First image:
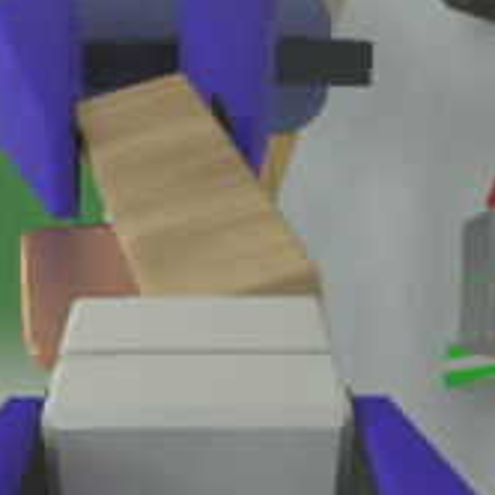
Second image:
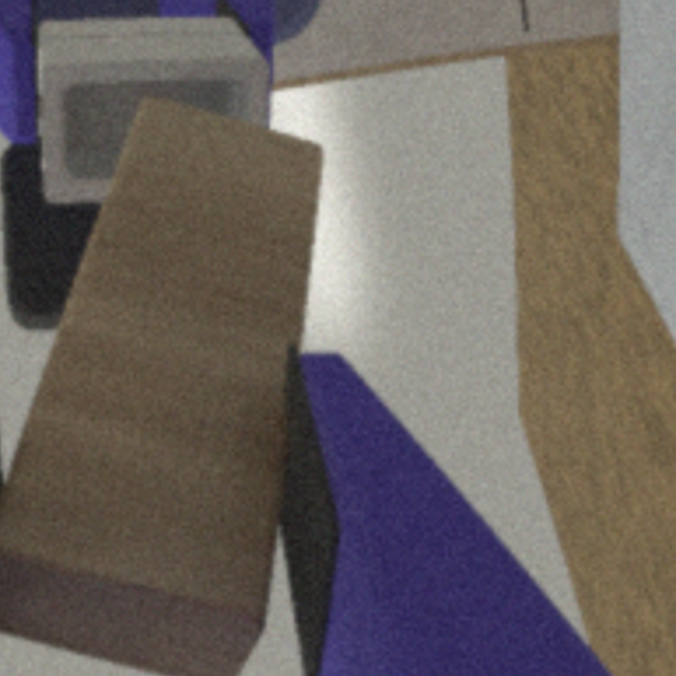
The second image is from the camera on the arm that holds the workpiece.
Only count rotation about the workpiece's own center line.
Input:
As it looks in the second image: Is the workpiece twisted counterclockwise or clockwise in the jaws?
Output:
clockwise
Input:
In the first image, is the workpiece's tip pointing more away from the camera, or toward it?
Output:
toward
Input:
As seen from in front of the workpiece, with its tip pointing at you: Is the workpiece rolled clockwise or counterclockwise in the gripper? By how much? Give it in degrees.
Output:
11° counterclockwise
